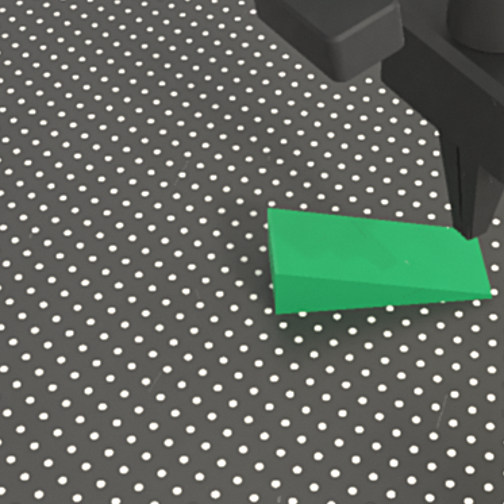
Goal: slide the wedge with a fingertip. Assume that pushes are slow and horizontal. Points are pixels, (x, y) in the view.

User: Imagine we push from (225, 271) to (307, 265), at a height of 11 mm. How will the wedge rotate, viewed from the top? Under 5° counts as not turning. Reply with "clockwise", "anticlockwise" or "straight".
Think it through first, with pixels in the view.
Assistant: In the view, it goes mostly right.
The center of mass is at (349, 261).
The push's line passes through the center of mass.
Pushing right, through the center of mass, slides it with almost no turn.
Answer: straight
